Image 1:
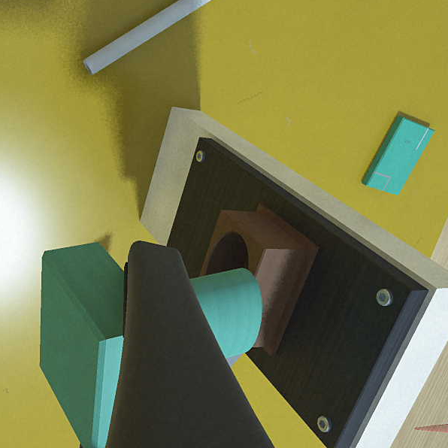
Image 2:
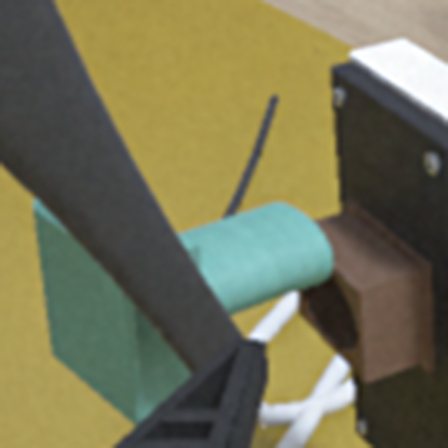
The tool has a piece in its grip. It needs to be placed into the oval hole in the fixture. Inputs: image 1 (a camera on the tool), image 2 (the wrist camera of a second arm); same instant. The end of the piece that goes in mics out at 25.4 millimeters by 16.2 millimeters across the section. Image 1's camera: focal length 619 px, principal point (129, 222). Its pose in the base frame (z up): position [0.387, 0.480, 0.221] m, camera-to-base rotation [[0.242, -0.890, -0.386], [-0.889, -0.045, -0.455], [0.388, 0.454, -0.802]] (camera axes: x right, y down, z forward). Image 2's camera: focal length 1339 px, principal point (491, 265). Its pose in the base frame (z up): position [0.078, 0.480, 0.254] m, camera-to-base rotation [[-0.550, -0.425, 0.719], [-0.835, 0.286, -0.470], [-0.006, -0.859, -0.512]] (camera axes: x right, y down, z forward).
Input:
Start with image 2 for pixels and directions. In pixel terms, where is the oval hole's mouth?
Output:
(326, 304)
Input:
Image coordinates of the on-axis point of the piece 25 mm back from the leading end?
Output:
(201, 275)
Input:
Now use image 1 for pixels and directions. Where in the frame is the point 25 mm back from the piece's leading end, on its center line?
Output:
(163, 330)
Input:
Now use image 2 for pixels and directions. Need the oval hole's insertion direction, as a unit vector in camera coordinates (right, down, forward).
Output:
[0.83, -0.29, 0.47]
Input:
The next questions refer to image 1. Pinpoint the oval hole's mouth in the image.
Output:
(224, 278)
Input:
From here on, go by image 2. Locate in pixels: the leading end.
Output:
(300, 240)
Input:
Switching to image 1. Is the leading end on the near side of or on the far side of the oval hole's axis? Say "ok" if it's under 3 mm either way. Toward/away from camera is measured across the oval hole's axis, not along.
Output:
near side
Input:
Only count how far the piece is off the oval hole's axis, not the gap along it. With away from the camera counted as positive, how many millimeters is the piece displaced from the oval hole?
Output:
-15.0 mm
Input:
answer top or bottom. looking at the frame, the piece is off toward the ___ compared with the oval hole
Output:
bottom
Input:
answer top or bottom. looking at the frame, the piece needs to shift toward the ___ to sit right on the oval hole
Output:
top
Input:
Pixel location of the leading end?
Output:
(244, 310)
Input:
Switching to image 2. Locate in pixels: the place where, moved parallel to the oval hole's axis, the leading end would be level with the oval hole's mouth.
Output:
(319, 234)
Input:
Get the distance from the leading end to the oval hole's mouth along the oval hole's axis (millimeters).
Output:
4.5 mm
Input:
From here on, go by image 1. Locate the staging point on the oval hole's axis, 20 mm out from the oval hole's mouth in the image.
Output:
(164, 277)
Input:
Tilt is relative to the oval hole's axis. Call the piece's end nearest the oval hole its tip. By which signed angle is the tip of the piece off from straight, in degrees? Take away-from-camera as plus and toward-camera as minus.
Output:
-2°
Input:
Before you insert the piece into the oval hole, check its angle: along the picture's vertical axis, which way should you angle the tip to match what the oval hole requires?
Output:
Down
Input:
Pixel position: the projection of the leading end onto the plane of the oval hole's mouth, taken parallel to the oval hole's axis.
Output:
(257, 310)
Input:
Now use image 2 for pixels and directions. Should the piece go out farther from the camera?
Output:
Yes
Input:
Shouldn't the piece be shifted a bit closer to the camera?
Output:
No
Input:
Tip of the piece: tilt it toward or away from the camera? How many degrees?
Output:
Toward, 11°
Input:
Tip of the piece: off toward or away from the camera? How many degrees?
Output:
Away, 11°
